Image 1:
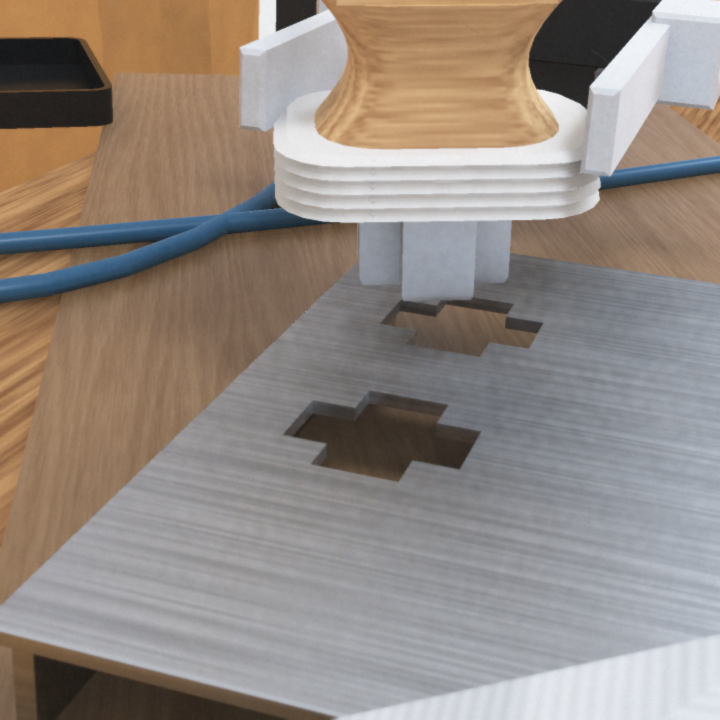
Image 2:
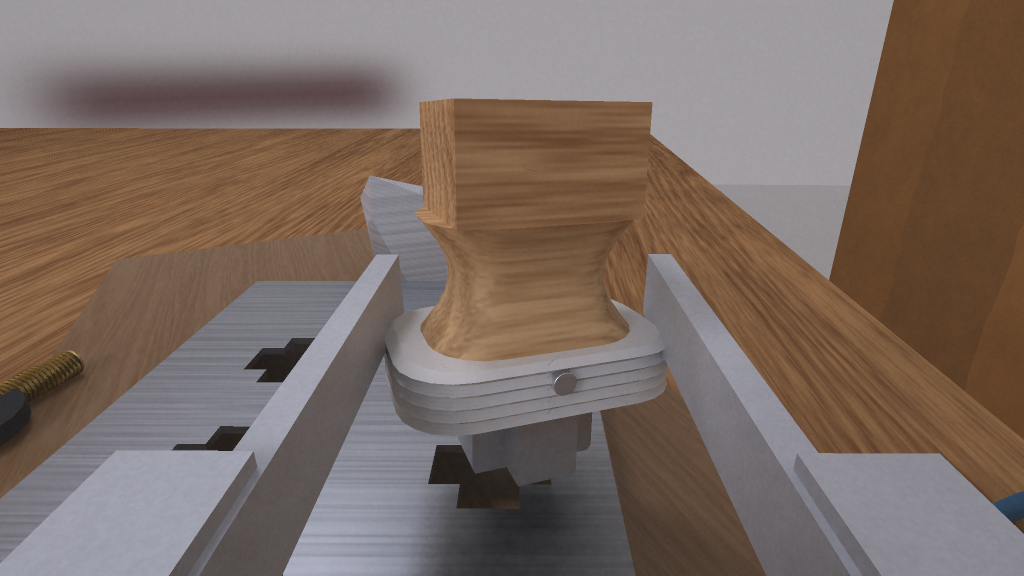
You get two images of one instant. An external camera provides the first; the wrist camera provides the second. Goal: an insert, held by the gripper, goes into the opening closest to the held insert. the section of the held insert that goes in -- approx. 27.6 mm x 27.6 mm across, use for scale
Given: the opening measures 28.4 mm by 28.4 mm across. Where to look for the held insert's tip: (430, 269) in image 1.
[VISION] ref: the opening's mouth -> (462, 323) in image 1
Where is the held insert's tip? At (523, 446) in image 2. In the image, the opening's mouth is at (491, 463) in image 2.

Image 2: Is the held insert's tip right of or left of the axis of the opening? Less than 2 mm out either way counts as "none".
Right

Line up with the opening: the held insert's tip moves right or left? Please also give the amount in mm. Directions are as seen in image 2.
Left, 7.6 mm

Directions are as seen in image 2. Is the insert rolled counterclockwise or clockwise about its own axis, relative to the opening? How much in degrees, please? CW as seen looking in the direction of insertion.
Counterclockwise, 21 deg

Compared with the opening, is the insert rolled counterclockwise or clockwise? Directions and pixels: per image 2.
Counterclockwise

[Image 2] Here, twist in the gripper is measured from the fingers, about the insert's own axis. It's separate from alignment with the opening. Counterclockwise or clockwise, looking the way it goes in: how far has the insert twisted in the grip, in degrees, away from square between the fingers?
counterclockwise, 21 degrees

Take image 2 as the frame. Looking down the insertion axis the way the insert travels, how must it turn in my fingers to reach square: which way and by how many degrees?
Clockwise, 21 degrees

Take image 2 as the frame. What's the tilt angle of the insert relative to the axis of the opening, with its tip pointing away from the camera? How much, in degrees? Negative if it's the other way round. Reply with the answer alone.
-6

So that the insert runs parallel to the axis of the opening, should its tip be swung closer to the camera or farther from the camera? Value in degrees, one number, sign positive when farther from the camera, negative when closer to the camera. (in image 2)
6

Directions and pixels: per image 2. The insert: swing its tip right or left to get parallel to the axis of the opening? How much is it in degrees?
Right, 1 deg

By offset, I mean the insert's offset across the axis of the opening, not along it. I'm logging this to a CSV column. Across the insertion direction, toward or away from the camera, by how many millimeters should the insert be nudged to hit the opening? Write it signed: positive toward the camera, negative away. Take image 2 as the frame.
-3.9

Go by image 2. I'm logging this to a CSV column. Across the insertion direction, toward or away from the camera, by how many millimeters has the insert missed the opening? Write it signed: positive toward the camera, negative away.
3.9

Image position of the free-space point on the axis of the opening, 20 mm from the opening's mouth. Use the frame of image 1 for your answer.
(470, 222)

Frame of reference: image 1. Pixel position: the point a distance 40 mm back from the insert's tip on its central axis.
(437, 63)

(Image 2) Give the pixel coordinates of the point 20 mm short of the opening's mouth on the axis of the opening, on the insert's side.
(489, 393)

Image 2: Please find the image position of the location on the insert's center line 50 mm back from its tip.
(526, 231)

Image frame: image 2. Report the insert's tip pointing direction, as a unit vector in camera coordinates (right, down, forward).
[-0.01, 0.96, 0.29]

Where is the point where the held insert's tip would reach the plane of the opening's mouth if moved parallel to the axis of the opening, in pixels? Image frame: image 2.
(523, 474)

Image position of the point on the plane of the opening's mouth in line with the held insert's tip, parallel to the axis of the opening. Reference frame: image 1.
(428, 310)

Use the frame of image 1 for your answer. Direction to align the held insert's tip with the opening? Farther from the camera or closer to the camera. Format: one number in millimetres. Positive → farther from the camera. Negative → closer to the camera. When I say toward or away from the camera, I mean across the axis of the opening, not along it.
-5.3

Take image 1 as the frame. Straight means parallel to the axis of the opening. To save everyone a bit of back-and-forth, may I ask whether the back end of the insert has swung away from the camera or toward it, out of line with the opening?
Toward

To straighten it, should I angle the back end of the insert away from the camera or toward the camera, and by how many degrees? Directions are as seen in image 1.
Away from the camera, 5 degrees
